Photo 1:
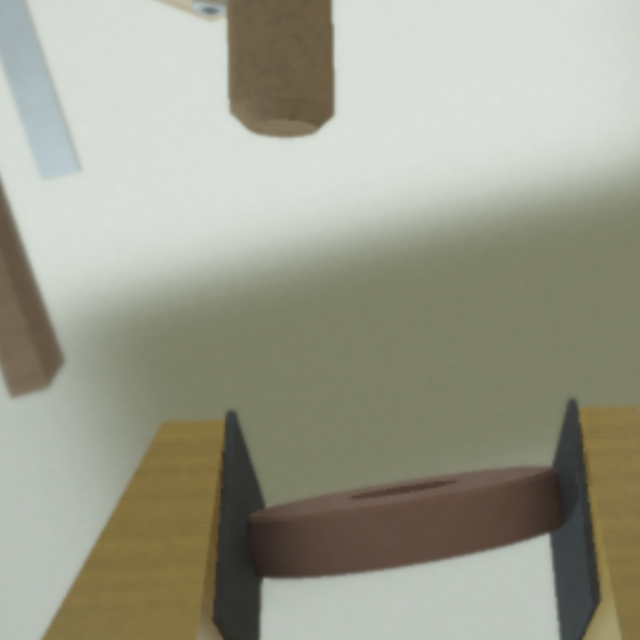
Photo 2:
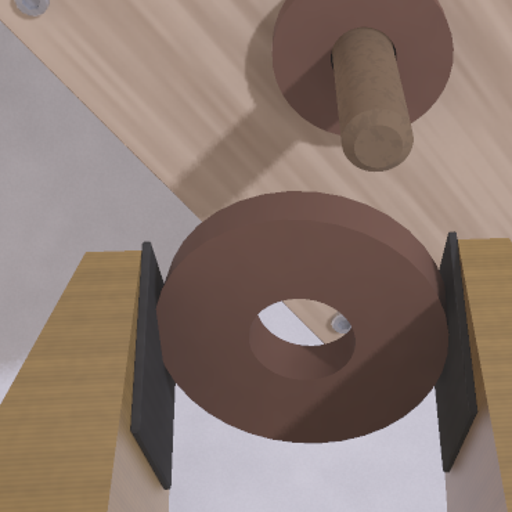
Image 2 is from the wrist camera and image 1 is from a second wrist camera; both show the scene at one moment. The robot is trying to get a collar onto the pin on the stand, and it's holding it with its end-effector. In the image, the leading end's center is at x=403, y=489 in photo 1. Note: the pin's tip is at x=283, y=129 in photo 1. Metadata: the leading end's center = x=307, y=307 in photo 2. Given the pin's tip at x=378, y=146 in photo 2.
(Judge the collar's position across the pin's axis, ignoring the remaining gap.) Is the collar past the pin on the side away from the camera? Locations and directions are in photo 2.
No
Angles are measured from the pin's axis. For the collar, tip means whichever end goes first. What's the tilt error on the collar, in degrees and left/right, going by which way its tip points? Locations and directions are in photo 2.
6.6° right
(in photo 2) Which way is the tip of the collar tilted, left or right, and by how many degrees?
Right, 6.6 degrees
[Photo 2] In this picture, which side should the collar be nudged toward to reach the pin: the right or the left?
It should be nudged toward the right.
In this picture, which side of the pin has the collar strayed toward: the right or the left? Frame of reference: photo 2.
It has strayed toward the left.
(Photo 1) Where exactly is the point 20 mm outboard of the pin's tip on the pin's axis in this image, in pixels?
x=289, y=393
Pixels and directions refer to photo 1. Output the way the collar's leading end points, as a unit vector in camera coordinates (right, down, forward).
[-0.15, -0.99, 0.04]
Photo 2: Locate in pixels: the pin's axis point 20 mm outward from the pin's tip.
x=396, y=255
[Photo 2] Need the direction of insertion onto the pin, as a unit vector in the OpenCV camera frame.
[-0.11, -0.54, 0.84]
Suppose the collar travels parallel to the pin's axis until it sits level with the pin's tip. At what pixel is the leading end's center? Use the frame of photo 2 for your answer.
x=301, y=144
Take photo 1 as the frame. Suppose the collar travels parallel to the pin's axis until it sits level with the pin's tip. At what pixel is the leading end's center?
x=393, y=130
